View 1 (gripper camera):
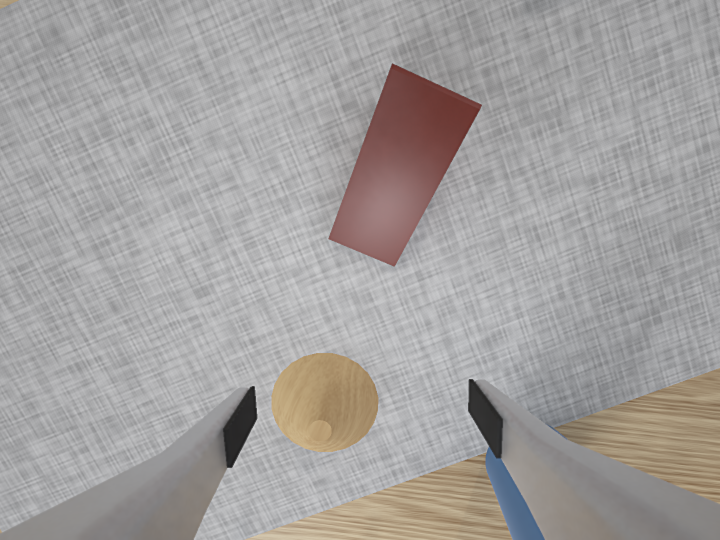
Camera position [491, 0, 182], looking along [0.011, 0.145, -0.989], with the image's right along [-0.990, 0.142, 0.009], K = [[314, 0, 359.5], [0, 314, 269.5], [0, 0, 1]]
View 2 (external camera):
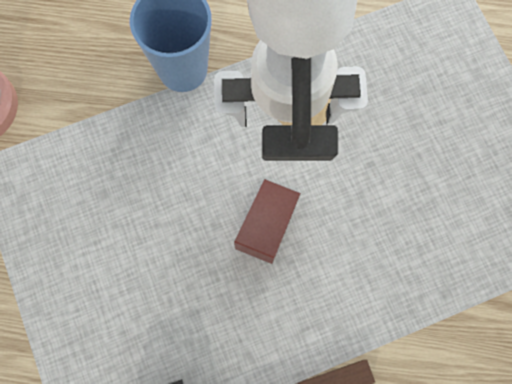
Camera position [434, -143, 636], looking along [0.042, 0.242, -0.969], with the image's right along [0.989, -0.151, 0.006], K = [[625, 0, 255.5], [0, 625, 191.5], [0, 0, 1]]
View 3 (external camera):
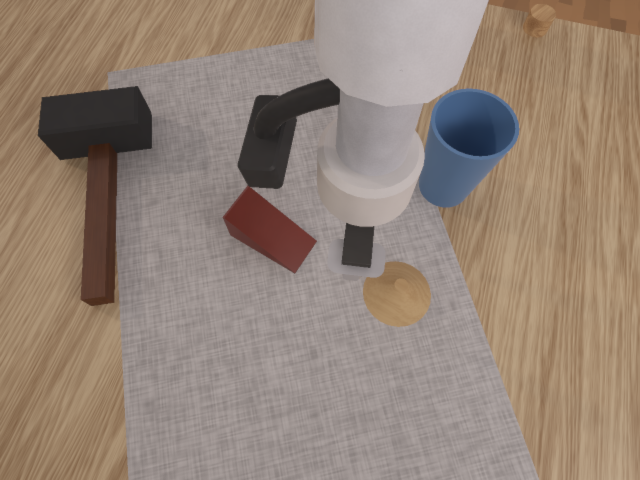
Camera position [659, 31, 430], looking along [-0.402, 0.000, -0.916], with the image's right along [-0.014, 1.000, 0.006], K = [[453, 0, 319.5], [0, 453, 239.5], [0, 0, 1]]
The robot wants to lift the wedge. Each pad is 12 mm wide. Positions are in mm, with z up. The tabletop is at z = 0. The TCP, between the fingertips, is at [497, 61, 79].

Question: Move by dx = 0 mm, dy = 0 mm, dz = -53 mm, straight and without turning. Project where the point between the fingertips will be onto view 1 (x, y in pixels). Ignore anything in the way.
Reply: [360, 342]

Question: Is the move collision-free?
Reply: Yes.
